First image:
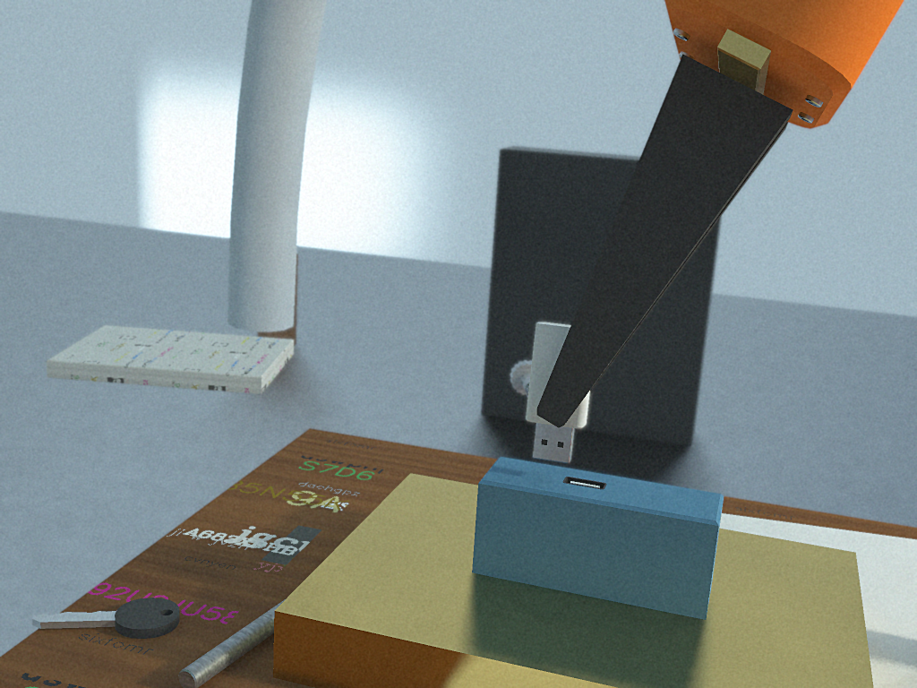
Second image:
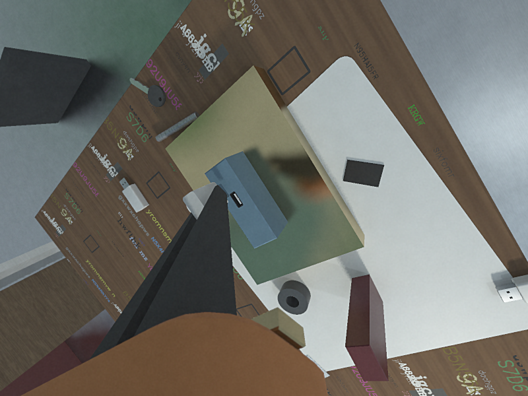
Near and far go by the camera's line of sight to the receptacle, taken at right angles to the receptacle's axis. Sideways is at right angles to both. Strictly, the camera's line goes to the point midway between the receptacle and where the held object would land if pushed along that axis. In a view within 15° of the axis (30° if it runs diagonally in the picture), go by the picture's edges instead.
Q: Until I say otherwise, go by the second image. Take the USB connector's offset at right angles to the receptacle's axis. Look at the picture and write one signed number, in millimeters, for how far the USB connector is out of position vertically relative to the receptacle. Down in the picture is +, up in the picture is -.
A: -11.2 mm
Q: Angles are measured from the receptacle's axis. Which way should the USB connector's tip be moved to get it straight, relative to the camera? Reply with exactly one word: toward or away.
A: toward
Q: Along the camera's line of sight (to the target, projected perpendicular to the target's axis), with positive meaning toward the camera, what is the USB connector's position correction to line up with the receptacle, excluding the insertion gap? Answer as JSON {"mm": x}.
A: {"mm": 1.3}
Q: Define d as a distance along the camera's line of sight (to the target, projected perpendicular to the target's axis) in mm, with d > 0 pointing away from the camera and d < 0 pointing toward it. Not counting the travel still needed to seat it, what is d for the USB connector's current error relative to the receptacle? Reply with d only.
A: 1.3
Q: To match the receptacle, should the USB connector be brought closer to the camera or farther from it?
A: Closer
